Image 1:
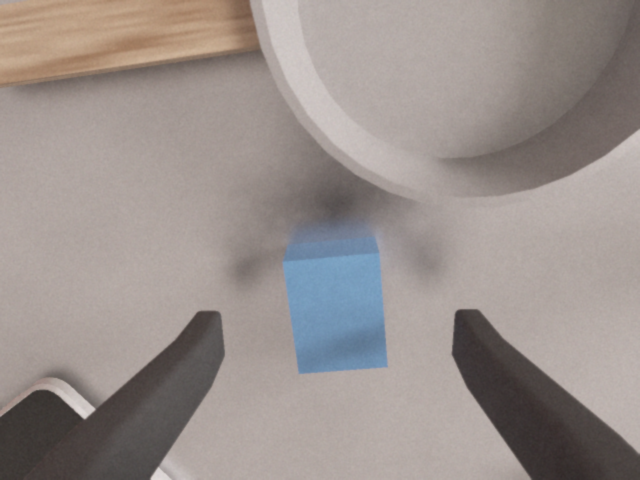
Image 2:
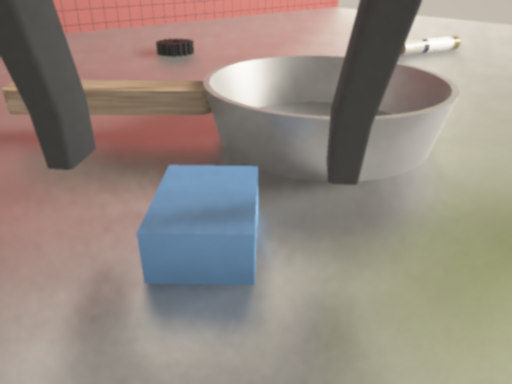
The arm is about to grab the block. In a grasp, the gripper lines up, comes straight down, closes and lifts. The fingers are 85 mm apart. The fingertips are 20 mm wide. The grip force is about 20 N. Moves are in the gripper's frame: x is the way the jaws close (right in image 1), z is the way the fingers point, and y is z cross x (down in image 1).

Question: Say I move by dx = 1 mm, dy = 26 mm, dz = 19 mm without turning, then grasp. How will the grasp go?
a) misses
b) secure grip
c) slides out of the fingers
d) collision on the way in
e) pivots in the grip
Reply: b

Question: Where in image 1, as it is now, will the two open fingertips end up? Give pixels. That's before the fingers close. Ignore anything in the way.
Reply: [240, 365] and [440, 365]

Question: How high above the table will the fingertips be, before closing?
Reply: 14 mm
